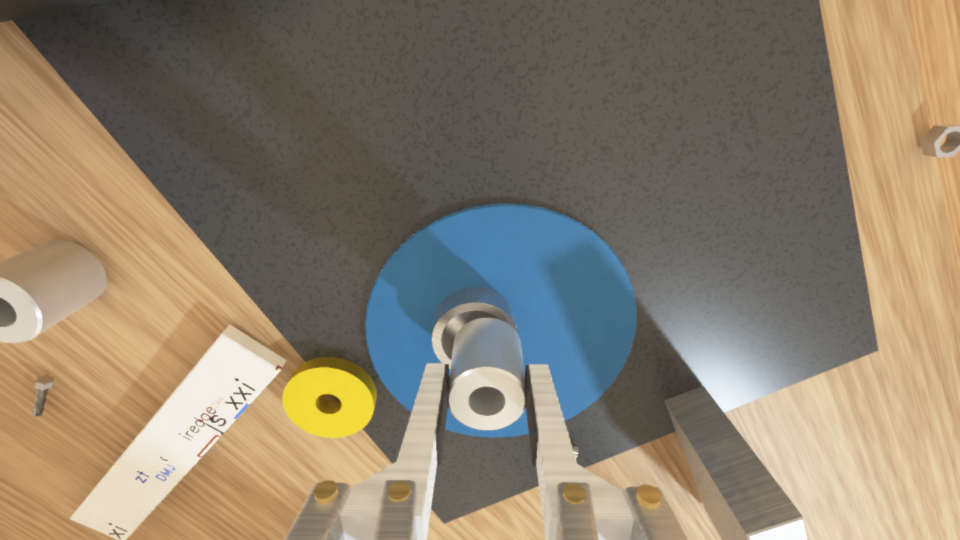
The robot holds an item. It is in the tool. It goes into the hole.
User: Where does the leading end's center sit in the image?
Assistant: (487, 346)

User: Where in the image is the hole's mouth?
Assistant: (475, 340)

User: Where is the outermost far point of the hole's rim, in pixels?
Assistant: (477, 368)

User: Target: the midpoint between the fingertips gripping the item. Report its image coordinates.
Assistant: (486, 378)

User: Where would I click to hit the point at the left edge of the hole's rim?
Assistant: (441, 343)

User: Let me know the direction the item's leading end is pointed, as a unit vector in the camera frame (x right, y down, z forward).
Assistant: [0.02, -0.42, 0.91]

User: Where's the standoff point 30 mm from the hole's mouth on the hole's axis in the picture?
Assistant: (478, 397)

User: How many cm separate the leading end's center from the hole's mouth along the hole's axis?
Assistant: 0.32 cm

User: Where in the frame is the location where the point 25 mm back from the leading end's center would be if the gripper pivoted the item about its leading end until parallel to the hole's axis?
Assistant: (491, 394)

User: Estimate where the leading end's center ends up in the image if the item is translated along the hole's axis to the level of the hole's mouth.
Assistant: (486, 341)

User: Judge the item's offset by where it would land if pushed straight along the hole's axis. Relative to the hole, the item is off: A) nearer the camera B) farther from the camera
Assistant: B

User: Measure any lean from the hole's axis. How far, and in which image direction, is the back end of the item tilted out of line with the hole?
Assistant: 3° to the left

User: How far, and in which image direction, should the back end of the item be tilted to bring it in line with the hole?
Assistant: 3° to the right

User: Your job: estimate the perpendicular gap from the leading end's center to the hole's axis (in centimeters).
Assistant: 0.41 cm

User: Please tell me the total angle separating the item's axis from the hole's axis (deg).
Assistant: 3°
